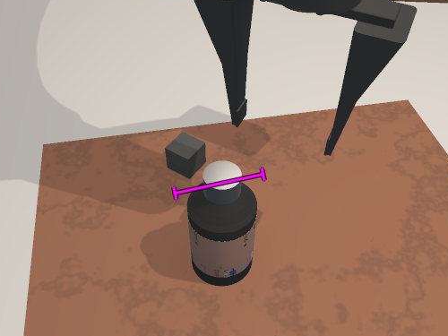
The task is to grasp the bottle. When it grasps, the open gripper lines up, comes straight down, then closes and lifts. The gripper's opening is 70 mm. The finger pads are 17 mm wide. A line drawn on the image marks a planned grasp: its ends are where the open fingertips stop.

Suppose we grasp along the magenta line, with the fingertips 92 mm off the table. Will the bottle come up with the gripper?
Yes
